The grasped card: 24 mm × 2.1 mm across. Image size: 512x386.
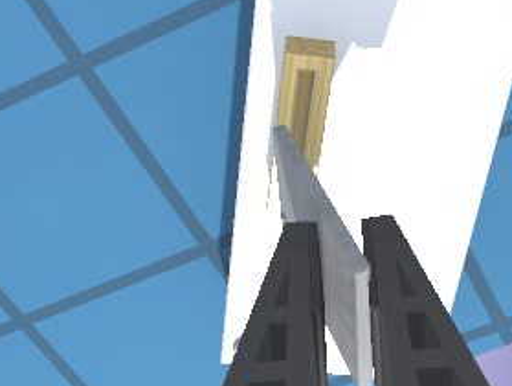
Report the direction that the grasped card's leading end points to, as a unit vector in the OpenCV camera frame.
[-0.39, -0.51, 0.77]
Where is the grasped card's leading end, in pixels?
(283, 183)
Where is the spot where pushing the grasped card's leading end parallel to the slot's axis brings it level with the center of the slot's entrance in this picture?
(285, 164)
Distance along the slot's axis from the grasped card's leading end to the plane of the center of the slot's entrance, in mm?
5.5 mm
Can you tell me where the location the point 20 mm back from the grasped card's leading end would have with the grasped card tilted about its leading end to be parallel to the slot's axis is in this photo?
(275, 267)
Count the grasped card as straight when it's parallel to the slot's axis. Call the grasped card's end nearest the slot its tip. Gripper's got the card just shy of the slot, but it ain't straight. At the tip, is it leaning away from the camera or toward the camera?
Toward
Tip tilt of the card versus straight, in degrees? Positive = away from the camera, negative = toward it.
-3.8°
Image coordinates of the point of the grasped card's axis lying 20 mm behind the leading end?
(330, 270)
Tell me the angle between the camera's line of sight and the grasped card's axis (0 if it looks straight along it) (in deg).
44.1°
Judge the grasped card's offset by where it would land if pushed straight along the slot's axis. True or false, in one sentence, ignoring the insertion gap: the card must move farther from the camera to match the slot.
False, it must not move farther from the camera.
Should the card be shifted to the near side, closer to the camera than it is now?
Yes
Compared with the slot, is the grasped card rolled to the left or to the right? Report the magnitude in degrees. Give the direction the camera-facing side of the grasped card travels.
Left, 11.2°
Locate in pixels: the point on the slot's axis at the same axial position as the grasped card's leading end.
(297, 156)
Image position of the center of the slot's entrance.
(298, 138)
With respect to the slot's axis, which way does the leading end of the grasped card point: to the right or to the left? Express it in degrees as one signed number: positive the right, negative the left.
-22.9
